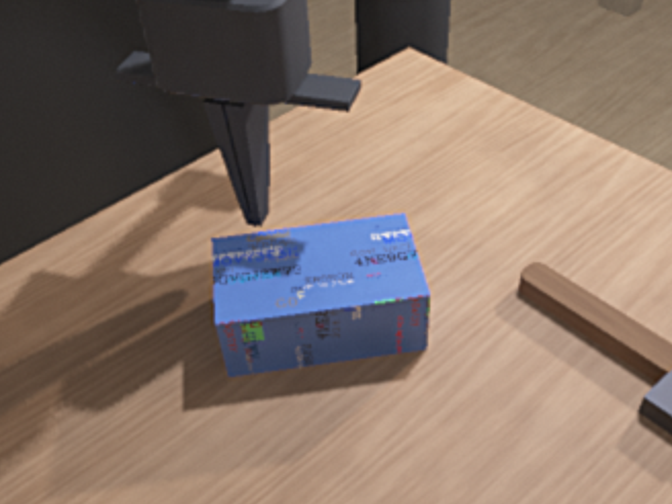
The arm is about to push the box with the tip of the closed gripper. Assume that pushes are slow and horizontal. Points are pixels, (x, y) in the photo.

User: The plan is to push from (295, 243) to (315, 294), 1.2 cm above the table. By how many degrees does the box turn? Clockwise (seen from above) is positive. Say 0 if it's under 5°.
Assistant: 0
